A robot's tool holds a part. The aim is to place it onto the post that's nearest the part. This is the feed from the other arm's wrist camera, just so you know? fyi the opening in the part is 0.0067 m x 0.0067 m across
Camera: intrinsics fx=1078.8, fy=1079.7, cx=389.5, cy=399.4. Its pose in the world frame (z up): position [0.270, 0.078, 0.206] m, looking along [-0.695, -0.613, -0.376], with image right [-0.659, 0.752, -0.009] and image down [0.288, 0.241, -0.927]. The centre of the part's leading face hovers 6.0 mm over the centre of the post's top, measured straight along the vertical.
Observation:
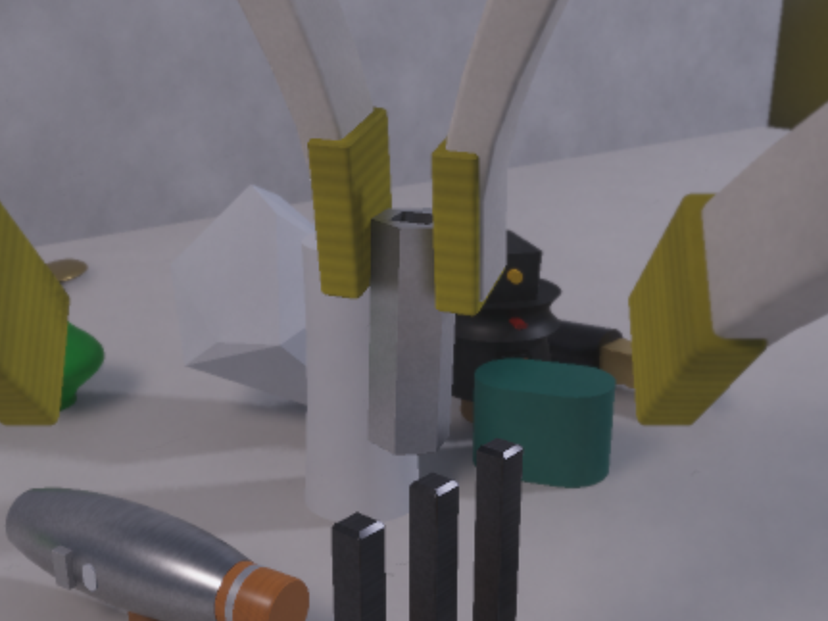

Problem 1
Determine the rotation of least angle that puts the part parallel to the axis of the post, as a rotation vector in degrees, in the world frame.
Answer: [2, 0, 0]
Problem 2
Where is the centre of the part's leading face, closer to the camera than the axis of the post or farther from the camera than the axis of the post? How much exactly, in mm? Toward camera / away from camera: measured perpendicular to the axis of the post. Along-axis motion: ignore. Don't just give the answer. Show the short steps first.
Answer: Leading end at [408, 439], post at [434, 480]
Gap along the axis ≈ 6.0 mm
Pushed straight on, it lands at [408, 471]
Its miss has a component of 9.2 px farther from the camera
Scale that way ≈ 2.57 px/mm
Offset = 9.2 / 2.57 = 3.6 mm
Final answer: farther, 3.6 mm
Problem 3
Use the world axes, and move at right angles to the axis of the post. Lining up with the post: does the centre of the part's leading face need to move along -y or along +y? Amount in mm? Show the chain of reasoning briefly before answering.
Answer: Move right ≈ 4.3 mm, along [-0.64, 0.77, 0.00]
Move farther from the camera ≈ -3.6 mm, along [-0.77, -0.64, 0.00]
y: 4.3 × 0.77 + -3.6 × -0.64 = 5.6 mm
Final answer: +y, 5.6 mm
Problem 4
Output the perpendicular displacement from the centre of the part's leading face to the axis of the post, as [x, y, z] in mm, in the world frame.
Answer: [0.0, 5.6, 0.0]
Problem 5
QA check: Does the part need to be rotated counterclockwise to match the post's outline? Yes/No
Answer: No
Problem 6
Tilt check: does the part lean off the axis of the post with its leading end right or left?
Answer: left
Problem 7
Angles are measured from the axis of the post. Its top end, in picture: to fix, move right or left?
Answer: left
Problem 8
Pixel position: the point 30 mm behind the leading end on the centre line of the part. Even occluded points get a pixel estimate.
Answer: [414, 270]
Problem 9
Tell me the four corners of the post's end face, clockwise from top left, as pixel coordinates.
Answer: [412, 481], [431, 471], [455, 479], [436, 490]
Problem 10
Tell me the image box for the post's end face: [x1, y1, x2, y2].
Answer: [412, 471, 455, 490]
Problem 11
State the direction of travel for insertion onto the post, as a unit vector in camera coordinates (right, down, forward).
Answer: [0.01, 0.93, 0.38]
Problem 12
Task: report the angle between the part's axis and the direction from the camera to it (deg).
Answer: 64 degrees
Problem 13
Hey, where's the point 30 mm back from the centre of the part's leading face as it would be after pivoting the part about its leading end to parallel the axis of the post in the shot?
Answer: [408, 269]
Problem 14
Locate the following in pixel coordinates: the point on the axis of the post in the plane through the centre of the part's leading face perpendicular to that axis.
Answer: [434, 448]
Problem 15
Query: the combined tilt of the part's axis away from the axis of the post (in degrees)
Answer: 2 degrees
